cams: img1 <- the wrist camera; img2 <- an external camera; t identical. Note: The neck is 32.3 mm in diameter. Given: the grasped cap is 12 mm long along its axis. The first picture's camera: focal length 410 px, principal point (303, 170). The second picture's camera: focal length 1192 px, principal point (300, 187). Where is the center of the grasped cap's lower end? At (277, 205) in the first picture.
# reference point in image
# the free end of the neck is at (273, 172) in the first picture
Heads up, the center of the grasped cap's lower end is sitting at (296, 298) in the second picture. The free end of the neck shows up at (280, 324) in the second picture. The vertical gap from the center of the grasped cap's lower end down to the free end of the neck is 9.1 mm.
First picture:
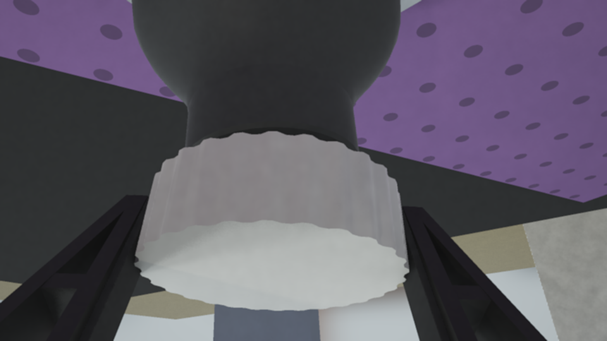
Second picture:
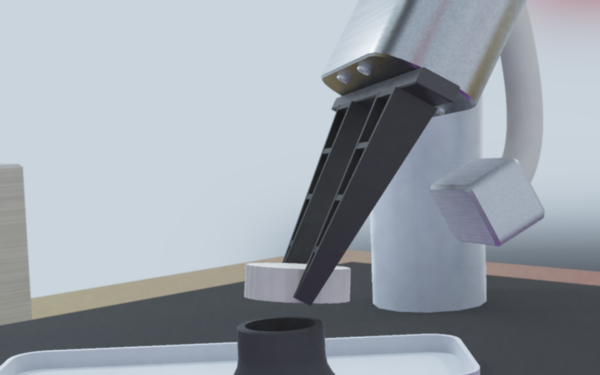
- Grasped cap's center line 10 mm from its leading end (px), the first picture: (274, 264)
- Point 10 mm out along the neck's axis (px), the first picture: (274, 223)
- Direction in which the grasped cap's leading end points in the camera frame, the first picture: [0.01, -0.84, 0.54]
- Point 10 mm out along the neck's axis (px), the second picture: (279, 297)
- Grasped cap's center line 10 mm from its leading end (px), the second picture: (297, 271)
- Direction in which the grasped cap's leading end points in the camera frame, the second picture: [-0.04, 1.00, -0.02]
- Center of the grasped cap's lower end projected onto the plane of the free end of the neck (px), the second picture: (297, 323)
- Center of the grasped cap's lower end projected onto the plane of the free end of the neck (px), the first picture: (276, 155)
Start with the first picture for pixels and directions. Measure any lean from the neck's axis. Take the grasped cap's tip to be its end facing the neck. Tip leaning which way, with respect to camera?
Away from the camera.
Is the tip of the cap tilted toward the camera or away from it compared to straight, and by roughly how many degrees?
Away from the camera, 5.7°
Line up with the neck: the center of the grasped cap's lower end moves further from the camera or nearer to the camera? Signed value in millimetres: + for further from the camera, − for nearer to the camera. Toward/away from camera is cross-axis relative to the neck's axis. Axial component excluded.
6.4
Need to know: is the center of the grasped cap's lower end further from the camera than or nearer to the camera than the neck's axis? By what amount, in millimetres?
6.4 mm nearer
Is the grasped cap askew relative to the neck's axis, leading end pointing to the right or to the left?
Right
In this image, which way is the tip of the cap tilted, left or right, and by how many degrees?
Right, 4.2 degrees
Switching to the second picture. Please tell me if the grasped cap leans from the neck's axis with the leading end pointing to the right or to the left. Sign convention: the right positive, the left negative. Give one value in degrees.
-4.8
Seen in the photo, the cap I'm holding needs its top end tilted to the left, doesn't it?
Yes
